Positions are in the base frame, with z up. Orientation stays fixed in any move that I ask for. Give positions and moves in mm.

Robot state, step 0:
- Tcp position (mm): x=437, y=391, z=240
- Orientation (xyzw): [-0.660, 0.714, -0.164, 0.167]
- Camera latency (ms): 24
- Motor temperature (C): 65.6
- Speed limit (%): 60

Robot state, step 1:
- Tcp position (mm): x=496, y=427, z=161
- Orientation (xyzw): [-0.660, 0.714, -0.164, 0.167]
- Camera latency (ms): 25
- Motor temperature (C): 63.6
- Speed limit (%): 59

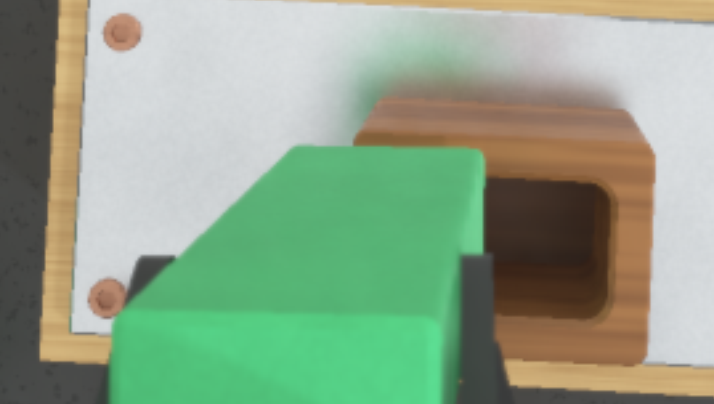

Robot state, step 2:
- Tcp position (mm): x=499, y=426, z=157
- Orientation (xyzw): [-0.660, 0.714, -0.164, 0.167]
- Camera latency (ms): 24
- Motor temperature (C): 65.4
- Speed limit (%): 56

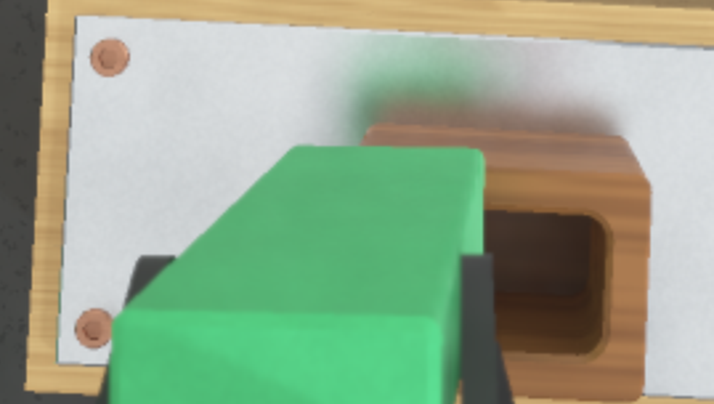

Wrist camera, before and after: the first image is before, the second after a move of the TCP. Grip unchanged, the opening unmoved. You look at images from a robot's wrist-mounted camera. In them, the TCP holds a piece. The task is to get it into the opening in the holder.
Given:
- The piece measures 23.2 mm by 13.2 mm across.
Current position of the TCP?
x=499, y=426, z=157
